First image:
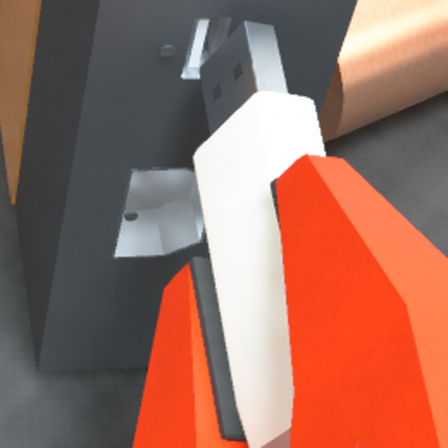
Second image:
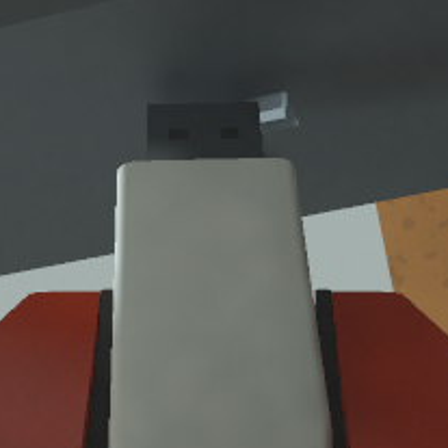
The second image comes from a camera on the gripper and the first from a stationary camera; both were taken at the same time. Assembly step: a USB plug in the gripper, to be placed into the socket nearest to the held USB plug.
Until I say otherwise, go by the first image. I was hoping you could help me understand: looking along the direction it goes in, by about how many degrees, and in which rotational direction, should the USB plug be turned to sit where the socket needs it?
19° counterclockwise

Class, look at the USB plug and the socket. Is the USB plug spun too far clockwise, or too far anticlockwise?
clockwise

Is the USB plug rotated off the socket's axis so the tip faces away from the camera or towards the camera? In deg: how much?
Towards, 7 deg

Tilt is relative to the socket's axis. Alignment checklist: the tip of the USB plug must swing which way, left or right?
left

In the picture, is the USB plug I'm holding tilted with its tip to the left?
No

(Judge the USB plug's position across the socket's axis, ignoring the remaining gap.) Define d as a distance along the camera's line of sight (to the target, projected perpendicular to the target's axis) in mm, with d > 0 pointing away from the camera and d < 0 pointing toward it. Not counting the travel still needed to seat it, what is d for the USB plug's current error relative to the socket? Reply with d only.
-1.9

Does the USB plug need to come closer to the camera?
No.

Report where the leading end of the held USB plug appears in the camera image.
[235, 46]

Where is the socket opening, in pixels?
[206, 48]

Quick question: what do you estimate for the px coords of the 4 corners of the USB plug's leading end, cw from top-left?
[243, 19], [274, 24], [226, 72], [197, 68]

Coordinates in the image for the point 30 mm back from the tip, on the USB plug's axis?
[276, 256]

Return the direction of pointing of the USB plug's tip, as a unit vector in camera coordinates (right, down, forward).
[-0.06, -0.84, 0.54]

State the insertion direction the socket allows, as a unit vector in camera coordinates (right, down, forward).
[-0.07, -0.76, 0.64]

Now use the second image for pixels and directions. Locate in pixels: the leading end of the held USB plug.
[202, 118]

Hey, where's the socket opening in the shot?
[238, 120]

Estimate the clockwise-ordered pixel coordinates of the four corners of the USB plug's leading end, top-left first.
[145, 103], [258, 100], [258, 134], [147, 137]

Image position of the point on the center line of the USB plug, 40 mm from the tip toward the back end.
[217, 401]

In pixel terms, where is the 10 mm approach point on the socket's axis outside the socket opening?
[231, 180]

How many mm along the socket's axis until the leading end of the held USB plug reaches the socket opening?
2.4 mm

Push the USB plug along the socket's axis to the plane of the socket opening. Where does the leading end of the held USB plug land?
[204, 105]

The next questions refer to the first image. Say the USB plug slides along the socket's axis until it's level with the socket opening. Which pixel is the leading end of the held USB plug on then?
[231, 32]

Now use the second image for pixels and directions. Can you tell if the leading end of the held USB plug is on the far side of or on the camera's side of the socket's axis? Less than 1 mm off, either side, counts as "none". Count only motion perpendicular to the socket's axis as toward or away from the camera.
Camera's side

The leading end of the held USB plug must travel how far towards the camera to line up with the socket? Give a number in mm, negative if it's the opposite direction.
-1.4
